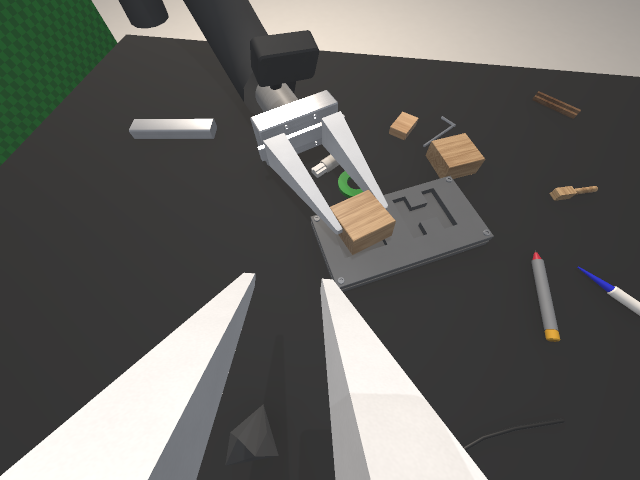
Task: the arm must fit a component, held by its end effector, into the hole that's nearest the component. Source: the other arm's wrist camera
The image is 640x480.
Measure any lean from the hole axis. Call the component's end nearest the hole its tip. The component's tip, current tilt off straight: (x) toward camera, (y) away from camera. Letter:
x
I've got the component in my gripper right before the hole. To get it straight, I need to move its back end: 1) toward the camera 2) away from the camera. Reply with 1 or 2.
1
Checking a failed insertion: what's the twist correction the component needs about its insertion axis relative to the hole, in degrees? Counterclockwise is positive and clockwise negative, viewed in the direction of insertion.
-10°
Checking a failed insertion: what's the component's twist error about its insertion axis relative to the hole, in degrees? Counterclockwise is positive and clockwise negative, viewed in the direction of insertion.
10°
